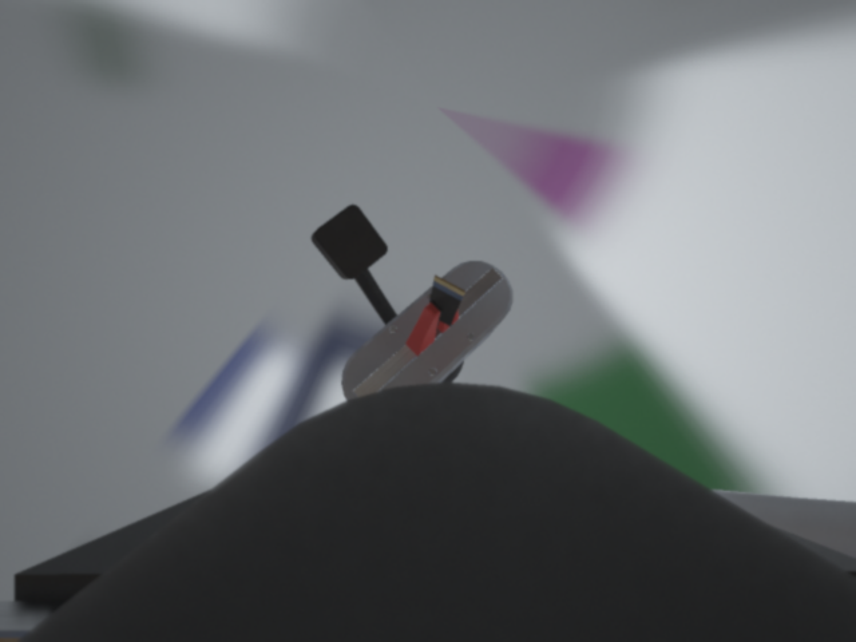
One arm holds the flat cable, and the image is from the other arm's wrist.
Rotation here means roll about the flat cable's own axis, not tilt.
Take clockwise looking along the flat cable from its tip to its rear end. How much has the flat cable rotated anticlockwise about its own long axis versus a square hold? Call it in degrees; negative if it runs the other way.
18

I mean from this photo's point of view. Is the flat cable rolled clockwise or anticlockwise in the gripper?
Anticlockwise

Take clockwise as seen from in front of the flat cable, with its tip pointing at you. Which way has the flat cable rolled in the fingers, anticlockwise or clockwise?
Anticlockwise

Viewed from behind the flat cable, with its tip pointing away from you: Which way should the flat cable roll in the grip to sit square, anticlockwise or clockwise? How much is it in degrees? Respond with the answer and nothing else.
Anticlockwise, 18 degrees
